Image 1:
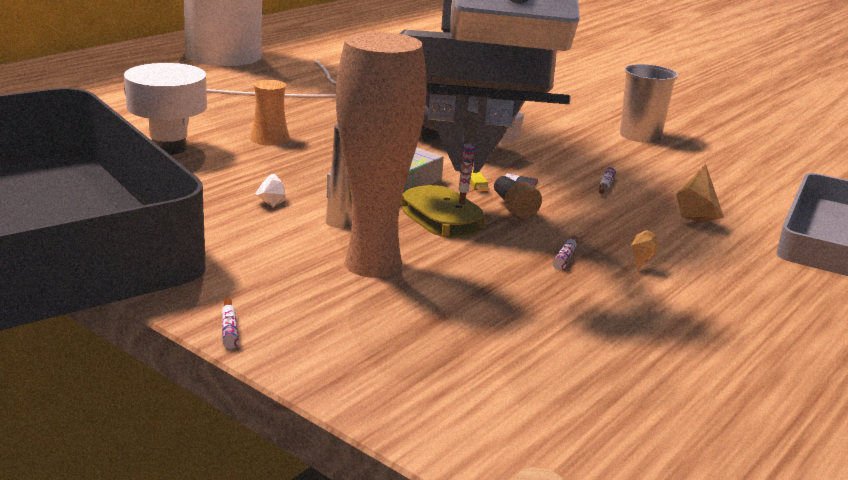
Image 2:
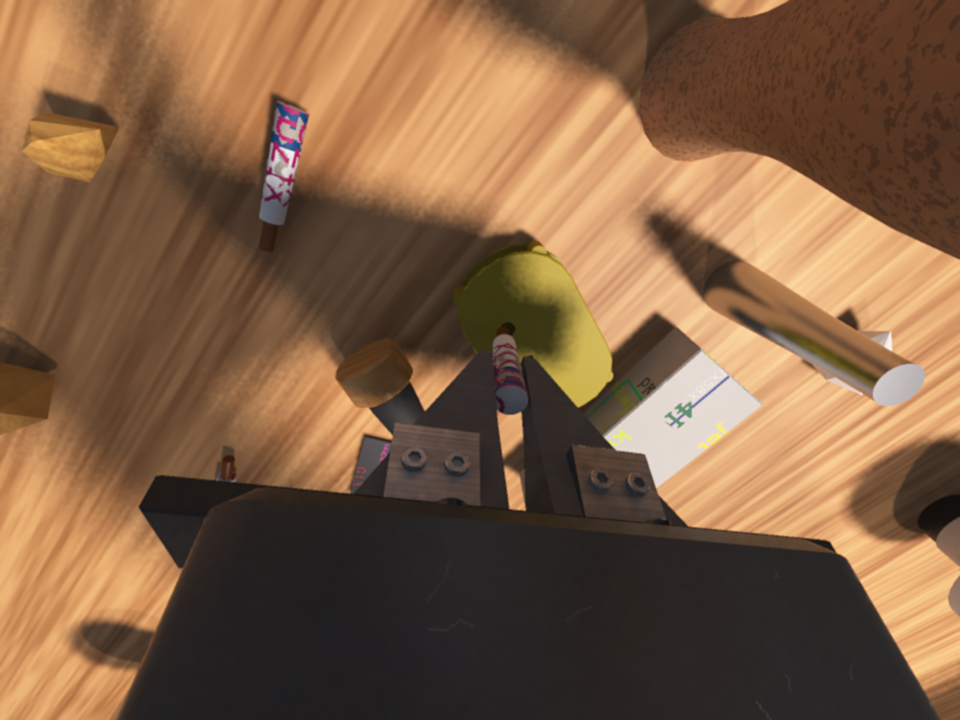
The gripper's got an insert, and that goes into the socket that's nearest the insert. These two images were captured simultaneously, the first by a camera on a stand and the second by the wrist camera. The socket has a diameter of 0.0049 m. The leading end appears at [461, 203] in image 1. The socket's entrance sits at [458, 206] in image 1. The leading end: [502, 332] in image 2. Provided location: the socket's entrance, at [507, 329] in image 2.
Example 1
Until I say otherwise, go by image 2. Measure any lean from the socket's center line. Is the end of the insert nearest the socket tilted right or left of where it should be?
right
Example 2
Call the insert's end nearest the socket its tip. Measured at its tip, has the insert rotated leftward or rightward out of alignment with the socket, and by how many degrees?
Rightward, 2°
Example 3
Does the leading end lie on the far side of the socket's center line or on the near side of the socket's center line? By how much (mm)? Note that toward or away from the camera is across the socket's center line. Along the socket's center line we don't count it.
Near side, 1 mm
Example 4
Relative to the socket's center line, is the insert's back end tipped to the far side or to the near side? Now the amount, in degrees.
Near side, 1°
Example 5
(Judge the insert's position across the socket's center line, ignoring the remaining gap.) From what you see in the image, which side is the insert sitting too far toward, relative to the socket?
The left
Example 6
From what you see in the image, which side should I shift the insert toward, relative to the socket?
The right
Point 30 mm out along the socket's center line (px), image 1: [462, 164]
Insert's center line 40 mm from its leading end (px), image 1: [469, 147]
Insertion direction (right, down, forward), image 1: [-0.06, 0.90, 0.44]
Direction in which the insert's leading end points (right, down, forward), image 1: [-0.11, 0.89, 0.45]
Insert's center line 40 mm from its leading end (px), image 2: [510, 398]
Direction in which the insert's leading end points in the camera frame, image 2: [0.00, -0.45, 0.89]
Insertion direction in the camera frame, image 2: [-0.04, -0.46, 0.88]
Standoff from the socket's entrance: 3 mm
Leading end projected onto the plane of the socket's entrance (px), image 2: [502, 329]
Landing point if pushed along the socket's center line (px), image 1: [461, 207]
